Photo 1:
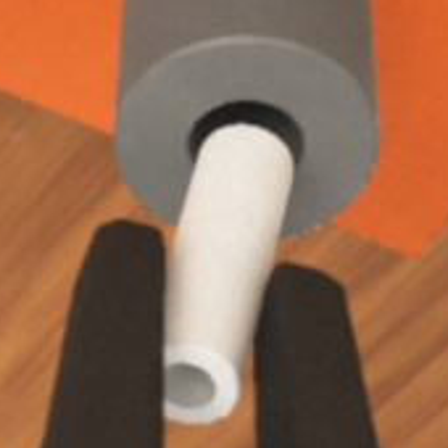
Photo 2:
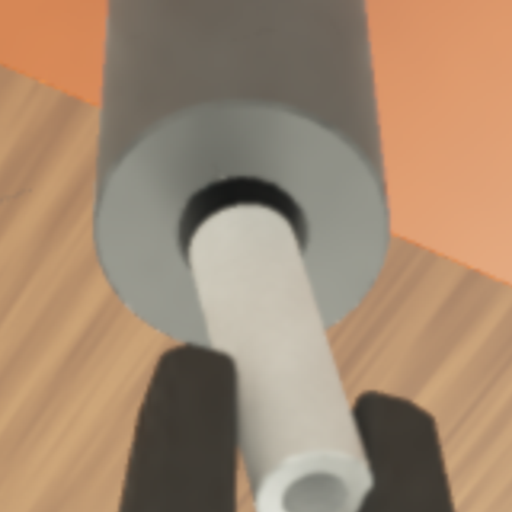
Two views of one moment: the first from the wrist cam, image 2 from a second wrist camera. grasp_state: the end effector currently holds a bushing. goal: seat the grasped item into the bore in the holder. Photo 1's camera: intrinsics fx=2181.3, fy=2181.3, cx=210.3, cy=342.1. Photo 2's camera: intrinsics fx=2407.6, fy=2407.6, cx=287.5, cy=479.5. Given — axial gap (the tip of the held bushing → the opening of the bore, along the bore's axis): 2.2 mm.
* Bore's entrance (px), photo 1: [246, 147]
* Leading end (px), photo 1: [246, 164]
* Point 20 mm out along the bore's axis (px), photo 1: [246, 317]
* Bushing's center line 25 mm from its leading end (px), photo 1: [191, 366]
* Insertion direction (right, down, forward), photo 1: [0.01, -0.70, 0.71]
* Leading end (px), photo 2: [242, 249]
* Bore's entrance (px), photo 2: [242, 233]
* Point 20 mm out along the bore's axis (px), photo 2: [245, 394]
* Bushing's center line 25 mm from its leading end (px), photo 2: [308, 475]
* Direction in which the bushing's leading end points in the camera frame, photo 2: [-0.18, -0.66, 0.73]
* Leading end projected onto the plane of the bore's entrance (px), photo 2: [242, 233]
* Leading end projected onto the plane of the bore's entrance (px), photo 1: [246, 147]
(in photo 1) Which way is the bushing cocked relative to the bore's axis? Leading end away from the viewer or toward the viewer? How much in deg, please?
Away, 3.9 degrees
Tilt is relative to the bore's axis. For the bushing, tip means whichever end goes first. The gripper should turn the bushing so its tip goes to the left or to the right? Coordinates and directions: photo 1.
So the tip goes to the left.
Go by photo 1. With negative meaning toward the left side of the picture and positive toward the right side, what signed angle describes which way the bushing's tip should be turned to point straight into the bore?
-9.0°
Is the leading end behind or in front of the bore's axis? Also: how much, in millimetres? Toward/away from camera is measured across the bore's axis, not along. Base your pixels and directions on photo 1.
0.0 mm
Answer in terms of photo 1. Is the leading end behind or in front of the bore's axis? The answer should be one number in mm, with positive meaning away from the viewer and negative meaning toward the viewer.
0.0
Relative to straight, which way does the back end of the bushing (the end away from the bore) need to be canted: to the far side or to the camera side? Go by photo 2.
Camera side
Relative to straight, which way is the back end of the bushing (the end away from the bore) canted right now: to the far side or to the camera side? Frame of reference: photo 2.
Far side
